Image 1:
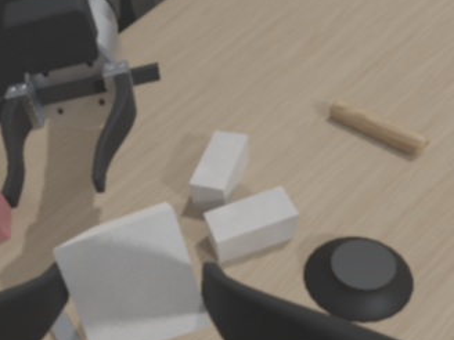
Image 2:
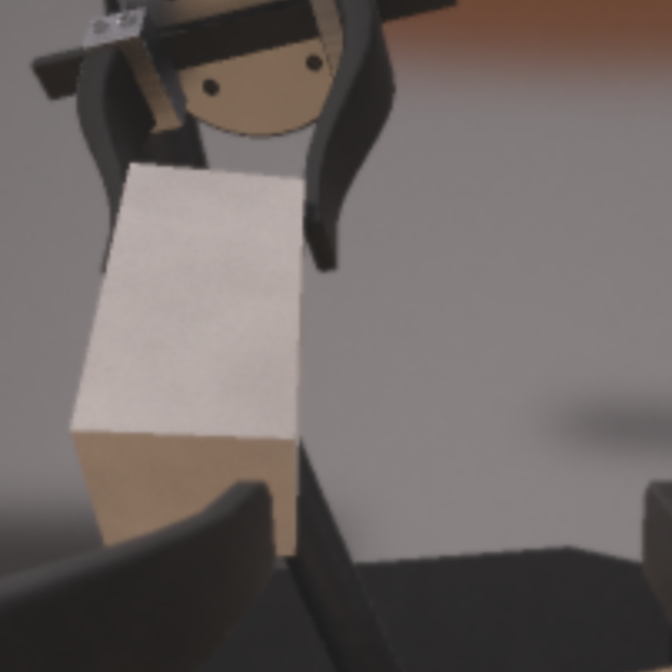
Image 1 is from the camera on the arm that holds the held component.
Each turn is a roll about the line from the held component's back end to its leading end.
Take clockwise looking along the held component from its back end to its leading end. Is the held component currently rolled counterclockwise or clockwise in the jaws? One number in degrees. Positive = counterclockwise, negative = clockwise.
19
